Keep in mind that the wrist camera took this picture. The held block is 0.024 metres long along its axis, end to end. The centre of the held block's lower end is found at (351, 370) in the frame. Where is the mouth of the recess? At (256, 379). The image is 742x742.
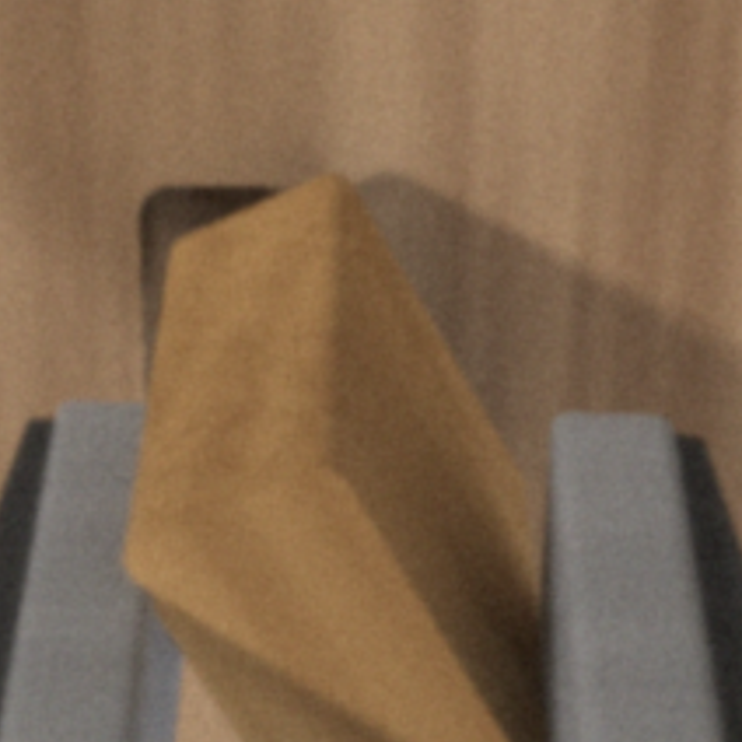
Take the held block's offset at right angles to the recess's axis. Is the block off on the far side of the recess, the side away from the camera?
No

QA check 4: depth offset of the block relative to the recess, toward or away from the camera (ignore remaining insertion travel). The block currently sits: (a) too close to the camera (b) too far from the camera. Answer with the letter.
a

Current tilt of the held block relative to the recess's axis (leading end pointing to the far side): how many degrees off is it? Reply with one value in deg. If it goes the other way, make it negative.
0

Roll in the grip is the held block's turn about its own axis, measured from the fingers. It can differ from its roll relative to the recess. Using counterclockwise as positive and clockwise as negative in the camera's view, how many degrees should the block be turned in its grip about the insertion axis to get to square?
-28°

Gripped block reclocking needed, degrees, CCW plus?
-28°

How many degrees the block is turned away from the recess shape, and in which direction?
28° counterclockwise

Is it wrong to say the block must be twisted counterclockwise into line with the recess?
Yes

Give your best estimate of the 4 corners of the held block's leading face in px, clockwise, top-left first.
(164, 245), (342, 167), (530, 491), (359, 559)

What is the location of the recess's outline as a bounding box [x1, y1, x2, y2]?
[137, 184, 371, 561]

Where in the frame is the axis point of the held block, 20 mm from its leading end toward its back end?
(347, 632)

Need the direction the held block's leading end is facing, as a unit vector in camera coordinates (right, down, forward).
[0.06, -0.38, 0.92]

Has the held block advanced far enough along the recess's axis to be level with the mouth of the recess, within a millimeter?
No

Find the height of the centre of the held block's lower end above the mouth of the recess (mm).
3.4 mm

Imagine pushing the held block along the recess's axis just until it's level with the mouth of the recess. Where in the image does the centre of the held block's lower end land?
(351, 334)

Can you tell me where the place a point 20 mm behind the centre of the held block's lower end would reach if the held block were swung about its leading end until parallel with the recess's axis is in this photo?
(347, 632)
